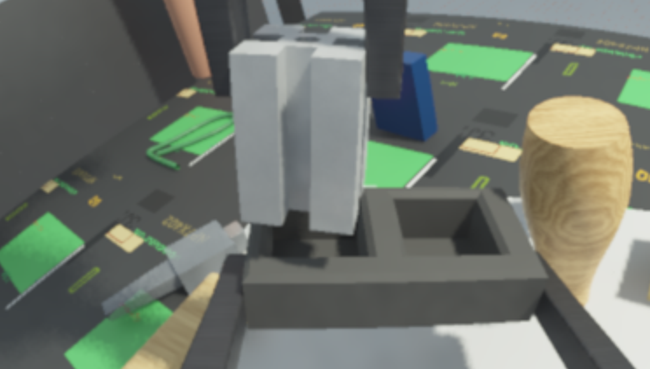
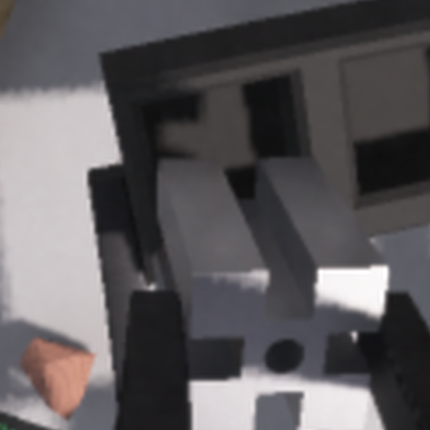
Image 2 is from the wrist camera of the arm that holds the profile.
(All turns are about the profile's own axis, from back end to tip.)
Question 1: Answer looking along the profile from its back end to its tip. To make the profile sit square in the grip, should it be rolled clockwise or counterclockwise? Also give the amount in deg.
0°
